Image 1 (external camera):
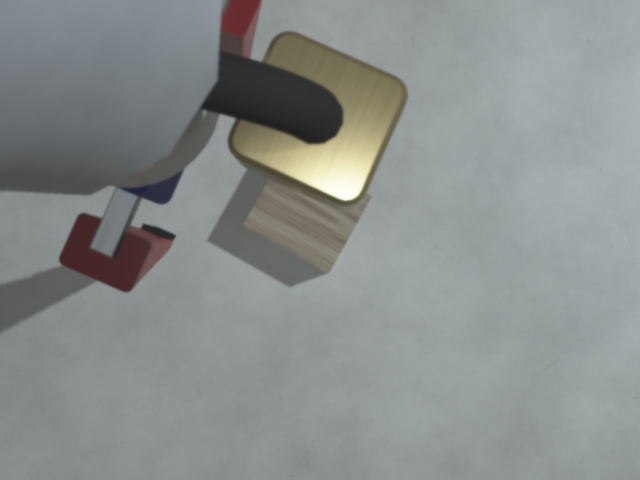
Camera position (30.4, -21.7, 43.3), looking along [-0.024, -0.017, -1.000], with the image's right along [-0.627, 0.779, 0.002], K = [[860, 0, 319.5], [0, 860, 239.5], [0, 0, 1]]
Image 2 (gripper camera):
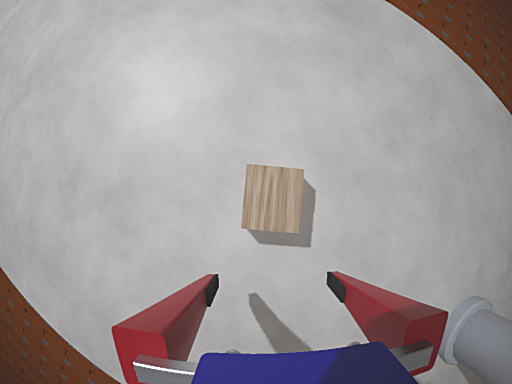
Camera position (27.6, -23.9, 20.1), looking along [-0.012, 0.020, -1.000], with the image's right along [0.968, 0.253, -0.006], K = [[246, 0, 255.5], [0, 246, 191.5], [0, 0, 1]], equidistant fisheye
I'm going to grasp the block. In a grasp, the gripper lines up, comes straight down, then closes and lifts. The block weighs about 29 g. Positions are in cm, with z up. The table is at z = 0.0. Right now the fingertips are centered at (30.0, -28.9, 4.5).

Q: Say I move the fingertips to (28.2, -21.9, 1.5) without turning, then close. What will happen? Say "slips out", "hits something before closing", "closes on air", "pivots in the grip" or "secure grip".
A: secure grip
